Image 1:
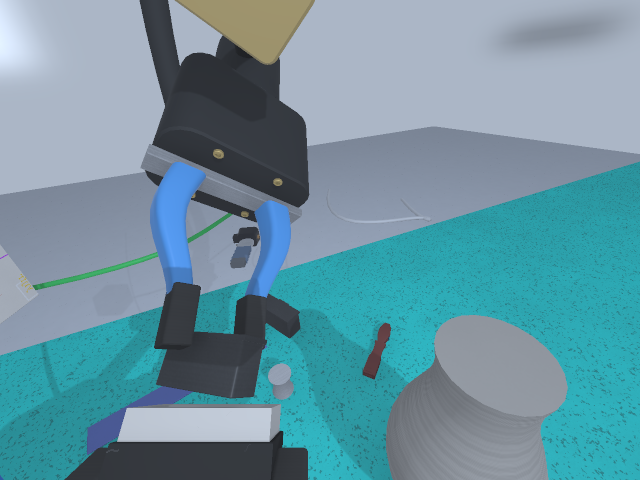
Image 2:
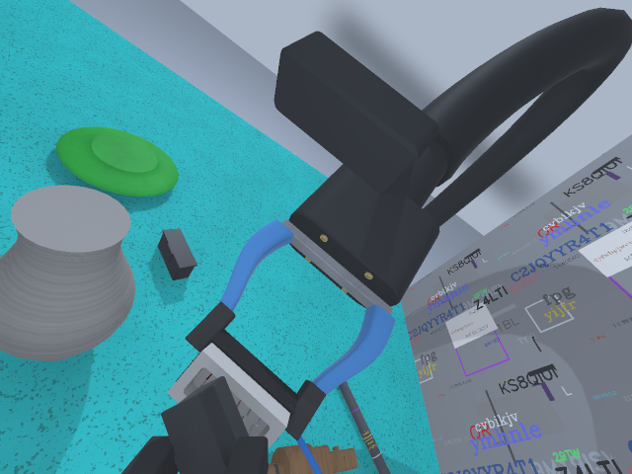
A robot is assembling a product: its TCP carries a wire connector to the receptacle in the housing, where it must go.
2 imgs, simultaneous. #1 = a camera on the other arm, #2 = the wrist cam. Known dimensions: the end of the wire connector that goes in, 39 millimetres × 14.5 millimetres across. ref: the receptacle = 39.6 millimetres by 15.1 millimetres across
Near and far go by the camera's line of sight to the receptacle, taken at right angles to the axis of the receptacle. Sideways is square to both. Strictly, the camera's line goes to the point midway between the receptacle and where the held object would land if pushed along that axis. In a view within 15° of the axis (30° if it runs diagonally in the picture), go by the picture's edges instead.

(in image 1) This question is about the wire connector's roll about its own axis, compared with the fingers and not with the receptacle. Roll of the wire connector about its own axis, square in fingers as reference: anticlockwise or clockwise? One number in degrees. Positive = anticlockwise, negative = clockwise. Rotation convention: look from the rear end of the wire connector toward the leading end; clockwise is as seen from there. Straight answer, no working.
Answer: 26
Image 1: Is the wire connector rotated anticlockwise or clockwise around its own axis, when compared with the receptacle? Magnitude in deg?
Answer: Clockwise, 22°
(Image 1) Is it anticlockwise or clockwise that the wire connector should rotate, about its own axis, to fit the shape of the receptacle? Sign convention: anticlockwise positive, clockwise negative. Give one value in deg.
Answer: 22
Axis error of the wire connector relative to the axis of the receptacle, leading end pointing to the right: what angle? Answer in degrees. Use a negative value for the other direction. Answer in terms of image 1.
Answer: -4
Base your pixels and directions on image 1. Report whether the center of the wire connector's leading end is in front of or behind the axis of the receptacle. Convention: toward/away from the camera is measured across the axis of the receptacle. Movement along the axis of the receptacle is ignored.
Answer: Behind
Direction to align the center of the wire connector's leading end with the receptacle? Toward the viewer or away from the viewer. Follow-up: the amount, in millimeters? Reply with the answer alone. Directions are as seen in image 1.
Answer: Toward, 2.9 mm
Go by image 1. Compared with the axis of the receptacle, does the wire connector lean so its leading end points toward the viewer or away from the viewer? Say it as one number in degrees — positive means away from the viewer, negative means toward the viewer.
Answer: 5
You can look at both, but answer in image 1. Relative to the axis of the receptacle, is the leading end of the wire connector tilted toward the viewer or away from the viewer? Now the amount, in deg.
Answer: Away, 5°
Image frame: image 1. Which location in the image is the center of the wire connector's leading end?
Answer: [203, 390]
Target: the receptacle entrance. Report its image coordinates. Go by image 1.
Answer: [212, 405]
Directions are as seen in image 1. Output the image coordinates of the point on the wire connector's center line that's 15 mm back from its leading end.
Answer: [214, 349]
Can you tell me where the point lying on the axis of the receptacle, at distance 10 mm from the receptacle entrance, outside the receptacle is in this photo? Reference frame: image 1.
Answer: [216, 376]
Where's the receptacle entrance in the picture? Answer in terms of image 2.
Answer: [226, 409]
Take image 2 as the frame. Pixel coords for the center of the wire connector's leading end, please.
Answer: [227, 427]
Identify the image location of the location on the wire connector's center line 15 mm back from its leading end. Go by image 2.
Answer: [209, 450]
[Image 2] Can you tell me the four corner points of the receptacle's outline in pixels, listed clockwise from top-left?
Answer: [203, 366], [271, 427], [248, 454], [181, 391]
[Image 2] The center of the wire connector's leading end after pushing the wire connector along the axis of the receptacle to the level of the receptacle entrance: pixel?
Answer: [231, 419]
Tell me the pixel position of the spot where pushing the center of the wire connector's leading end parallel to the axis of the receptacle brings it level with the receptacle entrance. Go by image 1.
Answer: [201, 405]
